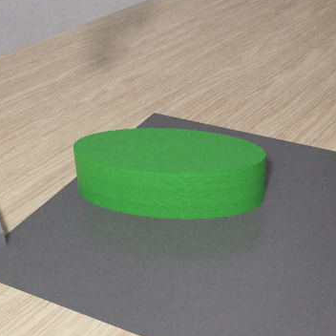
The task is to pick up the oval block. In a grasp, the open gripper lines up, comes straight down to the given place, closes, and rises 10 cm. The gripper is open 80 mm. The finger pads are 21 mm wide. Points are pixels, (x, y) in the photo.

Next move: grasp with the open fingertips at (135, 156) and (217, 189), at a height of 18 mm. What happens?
A finger hits the oval block on the way in.
